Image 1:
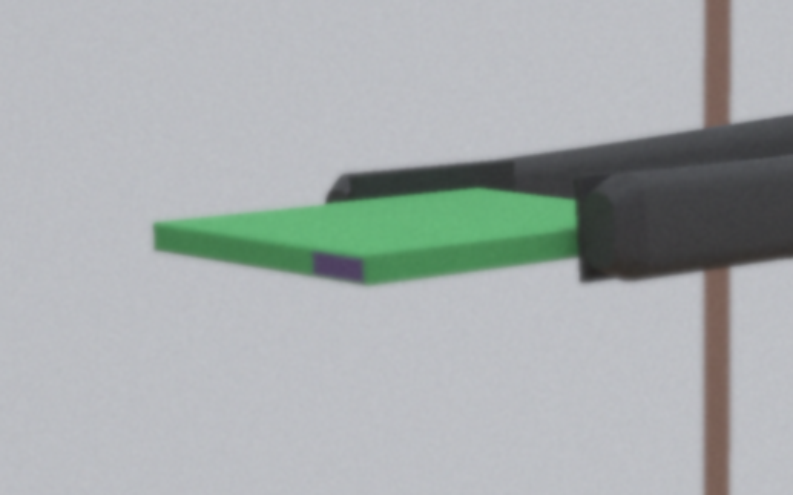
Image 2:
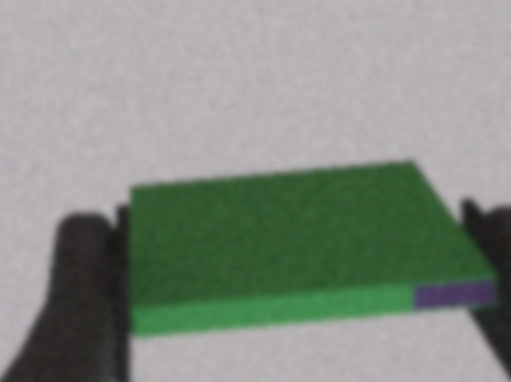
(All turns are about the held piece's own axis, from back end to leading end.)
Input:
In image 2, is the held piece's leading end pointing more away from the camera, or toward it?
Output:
away
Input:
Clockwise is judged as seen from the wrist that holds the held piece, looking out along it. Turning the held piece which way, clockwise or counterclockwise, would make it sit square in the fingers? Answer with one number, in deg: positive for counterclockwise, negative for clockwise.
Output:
-4
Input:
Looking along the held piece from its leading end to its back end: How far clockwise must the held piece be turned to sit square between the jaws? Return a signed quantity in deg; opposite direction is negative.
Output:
-4
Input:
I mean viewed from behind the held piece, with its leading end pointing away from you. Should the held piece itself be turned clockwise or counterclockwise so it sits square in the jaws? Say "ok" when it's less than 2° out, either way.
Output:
clockwise
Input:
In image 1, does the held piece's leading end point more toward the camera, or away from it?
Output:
toward
